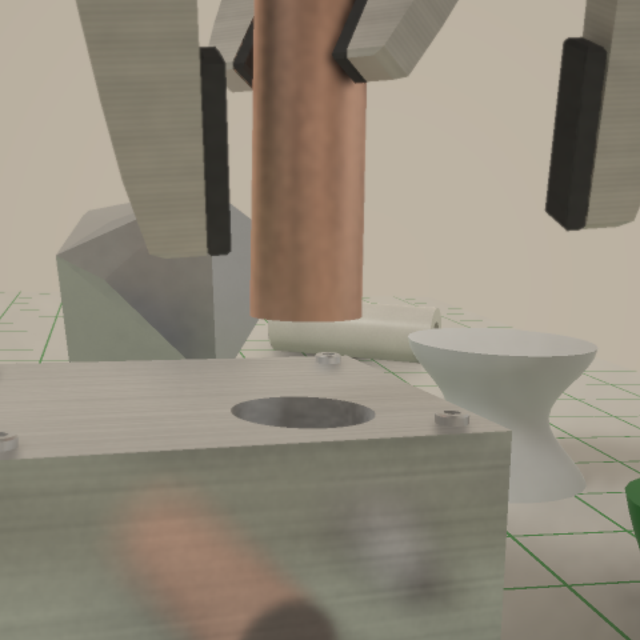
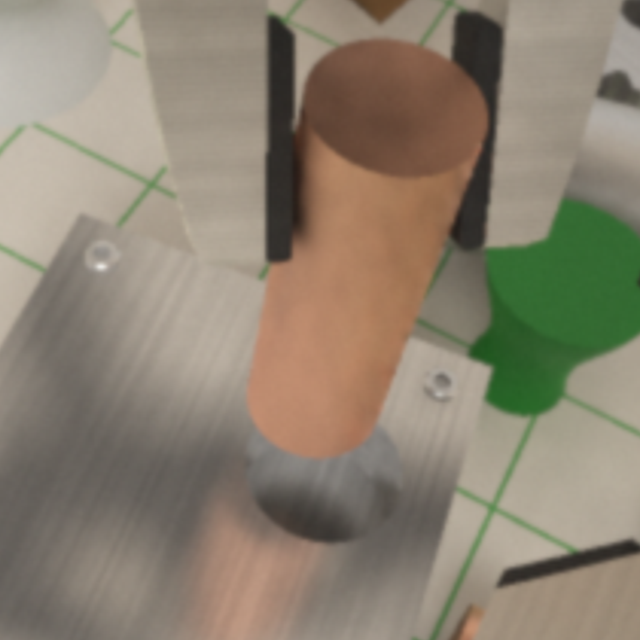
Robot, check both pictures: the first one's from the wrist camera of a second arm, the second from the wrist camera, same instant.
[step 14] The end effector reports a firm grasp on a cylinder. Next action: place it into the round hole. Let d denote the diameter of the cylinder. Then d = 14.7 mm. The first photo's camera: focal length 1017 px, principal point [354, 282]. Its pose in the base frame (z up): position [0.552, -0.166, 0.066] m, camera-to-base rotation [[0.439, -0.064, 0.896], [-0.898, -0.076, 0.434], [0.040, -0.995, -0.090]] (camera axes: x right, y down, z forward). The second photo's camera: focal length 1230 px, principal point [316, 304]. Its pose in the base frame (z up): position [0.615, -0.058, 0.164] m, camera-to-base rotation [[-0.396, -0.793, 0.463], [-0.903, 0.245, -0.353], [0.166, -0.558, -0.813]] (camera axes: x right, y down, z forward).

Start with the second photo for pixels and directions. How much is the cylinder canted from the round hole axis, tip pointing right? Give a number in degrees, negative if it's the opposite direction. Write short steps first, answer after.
Tip at [314, 397]
30 mm back along its center line: [360, 230]
If it were straight, that would be at [369, 230]
The difference has a component of 8.1 px left
At about 11.22 px/mm, that's 8.1 / 11.22 = 0.7 mm
Its top leans asin(0.7 / 30) = 1° that way, so its tip points right
Answer: +1
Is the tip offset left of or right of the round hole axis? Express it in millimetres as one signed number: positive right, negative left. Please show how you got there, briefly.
Tip at [314, 397], round hole at [324, 468]
Gap along the axis ≈ 11.9 mm
Pushed straight in, it lands at [297, 448]
Its miss has a component of 32.4 px left
Scale that way ≈ 8.59 px/mm
Offset = 32.4 / 8.59 = 3.8 mm
Answer: -3.8
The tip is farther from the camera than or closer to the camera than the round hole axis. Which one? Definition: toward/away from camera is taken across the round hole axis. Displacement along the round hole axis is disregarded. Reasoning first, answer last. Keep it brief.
The second photo: tip at [314, 397], round hole at [324, 468]
The first photo: tip at [305, 315], round hole at [303, 411]
Let g be the gap along the axis, d the offset away from the second photo's camera, and s the offset to the right in the second photo
s ≈ -3.8 mm
In the second photo it looks 6.7 mm out along the axis: 0.48 g + 0.88 d + 0.02 s = 6.7
In the first photo it looks 12.5 mm out along the axis: 0.98 g + 0.08 d - 0.2 s = 12.5
Solving: g = 11.9 mm, d = 1.2 mm
Answer: farther
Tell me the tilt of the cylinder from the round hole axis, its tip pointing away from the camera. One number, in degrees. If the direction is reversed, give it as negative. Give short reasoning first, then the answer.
If it were straight, the cylinder would be seen about 31° from end-on
It's seen about 31° from end-on
Its top leans 31 - 31 = 0°
Answer: 0
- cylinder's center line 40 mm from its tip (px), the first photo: [311, 7]
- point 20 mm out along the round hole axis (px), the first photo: [309, 256]
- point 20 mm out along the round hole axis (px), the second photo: [357, 380]
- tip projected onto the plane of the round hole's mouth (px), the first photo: [302, 405]
